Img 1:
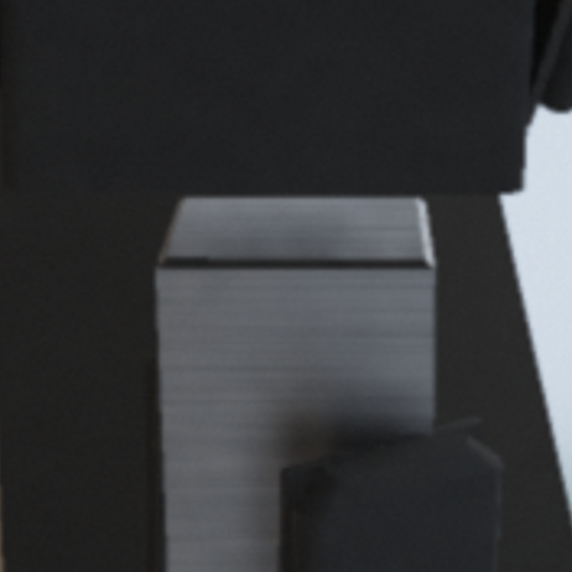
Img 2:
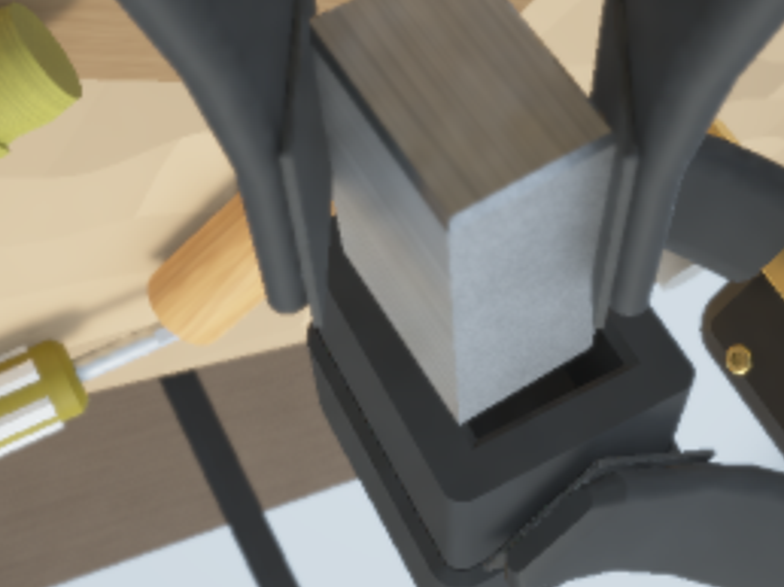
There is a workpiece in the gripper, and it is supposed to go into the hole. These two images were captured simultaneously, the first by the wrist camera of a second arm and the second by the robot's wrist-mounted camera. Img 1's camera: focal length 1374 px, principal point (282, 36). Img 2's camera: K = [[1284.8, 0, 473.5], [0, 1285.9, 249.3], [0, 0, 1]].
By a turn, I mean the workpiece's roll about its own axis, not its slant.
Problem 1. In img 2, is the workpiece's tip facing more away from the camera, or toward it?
Away
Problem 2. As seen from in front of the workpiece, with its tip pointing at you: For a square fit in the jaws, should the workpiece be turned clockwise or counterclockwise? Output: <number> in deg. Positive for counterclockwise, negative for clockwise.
32
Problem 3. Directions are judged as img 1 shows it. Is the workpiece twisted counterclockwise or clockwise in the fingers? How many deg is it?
Clockwise, 32 degrees
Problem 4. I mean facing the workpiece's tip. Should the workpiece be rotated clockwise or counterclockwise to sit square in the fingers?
Counterclockwise
